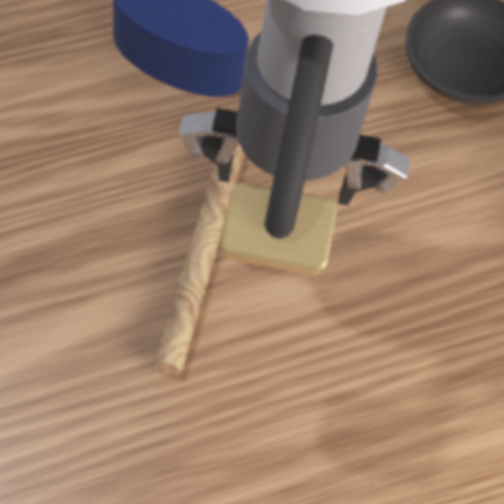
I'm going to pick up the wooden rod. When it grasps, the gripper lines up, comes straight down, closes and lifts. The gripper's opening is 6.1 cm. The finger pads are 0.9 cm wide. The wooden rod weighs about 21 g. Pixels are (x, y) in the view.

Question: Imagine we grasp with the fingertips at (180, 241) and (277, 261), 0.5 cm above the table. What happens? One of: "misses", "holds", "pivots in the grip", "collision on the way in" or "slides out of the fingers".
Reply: holds
